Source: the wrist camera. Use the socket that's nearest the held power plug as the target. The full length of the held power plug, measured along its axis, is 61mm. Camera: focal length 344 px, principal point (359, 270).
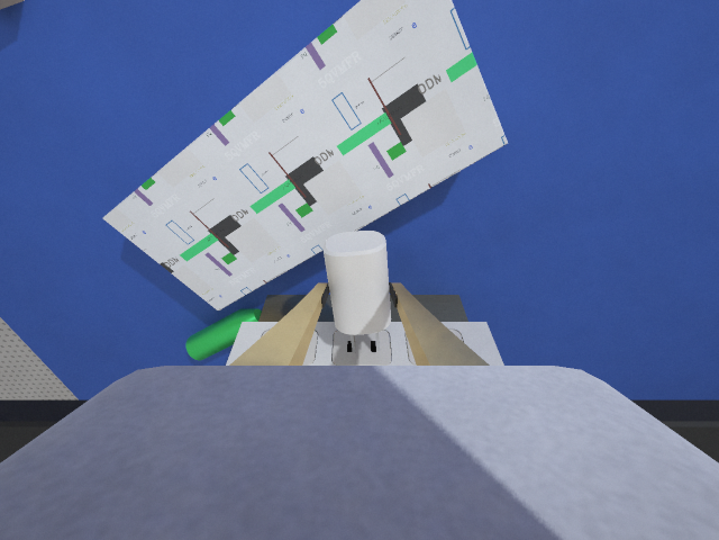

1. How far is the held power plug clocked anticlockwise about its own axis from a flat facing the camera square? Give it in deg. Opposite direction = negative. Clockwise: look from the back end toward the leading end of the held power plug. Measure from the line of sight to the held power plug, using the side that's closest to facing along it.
-4
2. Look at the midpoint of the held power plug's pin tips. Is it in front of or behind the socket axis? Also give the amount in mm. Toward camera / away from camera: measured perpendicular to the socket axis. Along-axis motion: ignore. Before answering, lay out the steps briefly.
Leading end at (366, 348), socket at (361, 346)
Gap along the axis ≈ 3.7 mm
Pushed straight in, it lands at (366, 352)
Its miss has a component of 6.4 px toward the viewer
Scale that way ≈ 1.47 px/mm
Offset = 6.4 / 1.47 = 4.4 mm
Final answer: 4.4 mm in front
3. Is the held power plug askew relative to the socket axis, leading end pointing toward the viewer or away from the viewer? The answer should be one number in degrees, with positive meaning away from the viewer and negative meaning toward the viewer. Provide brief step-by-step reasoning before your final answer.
Leading end at (366, 348)
50 mm back along its center line: (356, 262)
If it were straight, that would be at (367, 271)
The difference has a component of 11.0 px away from the viewer
At about 1.33 px/mm, that's 11.0 / 1.33 = 8.3 mm
Its back end leans asin(8.3 / 50) = 10° that way, so its leading end points toward the viewer
Final answer: -10
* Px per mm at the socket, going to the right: 1.9
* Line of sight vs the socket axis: 41°
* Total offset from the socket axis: 5.0 mm
